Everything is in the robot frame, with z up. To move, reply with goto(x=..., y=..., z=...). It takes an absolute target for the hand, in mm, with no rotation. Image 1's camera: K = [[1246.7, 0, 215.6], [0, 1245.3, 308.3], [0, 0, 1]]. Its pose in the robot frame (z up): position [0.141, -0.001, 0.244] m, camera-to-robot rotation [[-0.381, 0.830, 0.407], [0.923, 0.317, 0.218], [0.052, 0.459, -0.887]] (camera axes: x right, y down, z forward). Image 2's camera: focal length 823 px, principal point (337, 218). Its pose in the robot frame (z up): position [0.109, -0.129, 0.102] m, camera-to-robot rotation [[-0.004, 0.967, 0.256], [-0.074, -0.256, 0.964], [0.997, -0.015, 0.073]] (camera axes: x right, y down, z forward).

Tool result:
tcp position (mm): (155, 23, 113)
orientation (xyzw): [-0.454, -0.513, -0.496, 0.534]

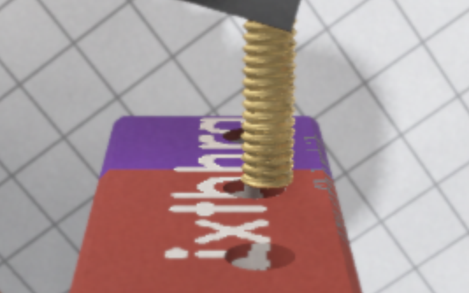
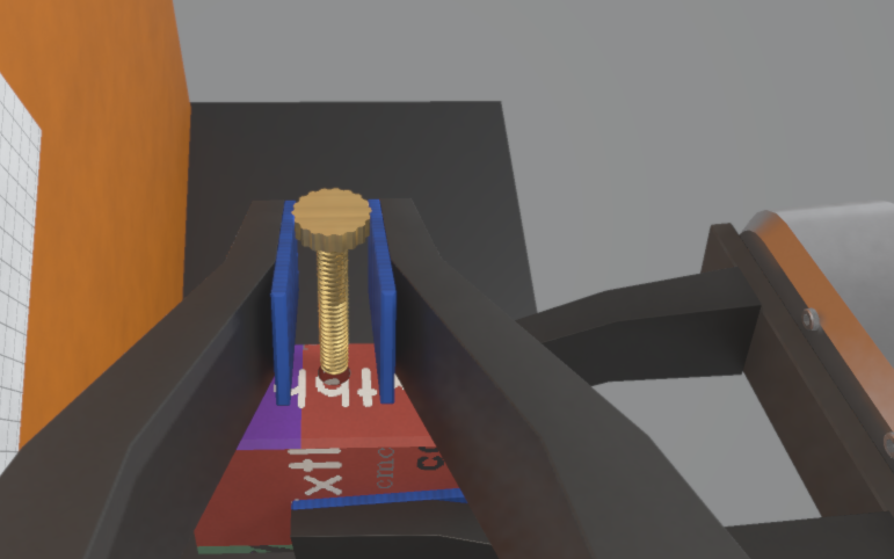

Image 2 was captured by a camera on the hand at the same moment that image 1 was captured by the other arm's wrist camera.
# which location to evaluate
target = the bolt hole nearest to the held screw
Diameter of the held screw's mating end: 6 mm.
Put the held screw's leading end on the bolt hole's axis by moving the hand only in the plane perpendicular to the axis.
goto(x=156, y=22, z=113)
